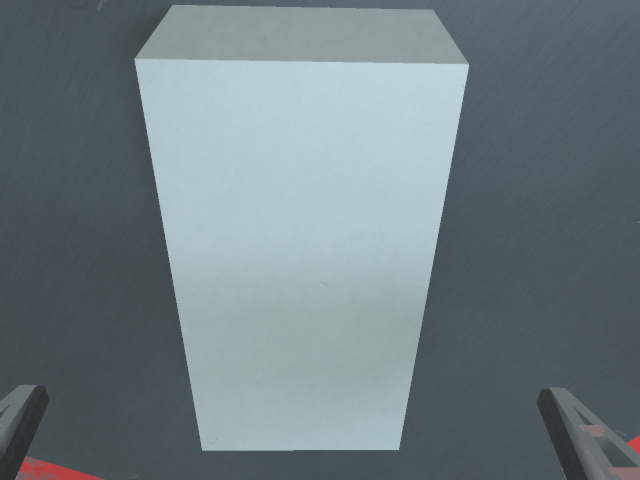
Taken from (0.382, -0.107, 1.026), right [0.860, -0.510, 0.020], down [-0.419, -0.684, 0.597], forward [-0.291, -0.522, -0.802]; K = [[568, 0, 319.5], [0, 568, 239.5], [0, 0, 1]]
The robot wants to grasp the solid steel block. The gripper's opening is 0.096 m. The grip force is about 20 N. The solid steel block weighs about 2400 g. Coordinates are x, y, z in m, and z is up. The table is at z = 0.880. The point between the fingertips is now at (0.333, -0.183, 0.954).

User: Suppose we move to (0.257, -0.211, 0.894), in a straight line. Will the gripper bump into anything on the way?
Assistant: Yes

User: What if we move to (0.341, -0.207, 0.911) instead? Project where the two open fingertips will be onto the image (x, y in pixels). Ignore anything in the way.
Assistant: (192, 302) and (539, 306)

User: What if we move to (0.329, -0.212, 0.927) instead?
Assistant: (158, 372) and (521, 374)

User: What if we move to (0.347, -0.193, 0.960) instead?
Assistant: (132, 421) and (634, 423)

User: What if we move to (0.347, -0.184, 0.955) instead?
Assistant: (105, 375) and (612, 378)

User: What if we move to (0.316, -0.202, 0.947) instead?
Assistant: (68, 435) and (481, 436)

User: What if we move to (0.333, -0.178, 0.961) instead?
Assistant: (14, 410) and (543, 413)
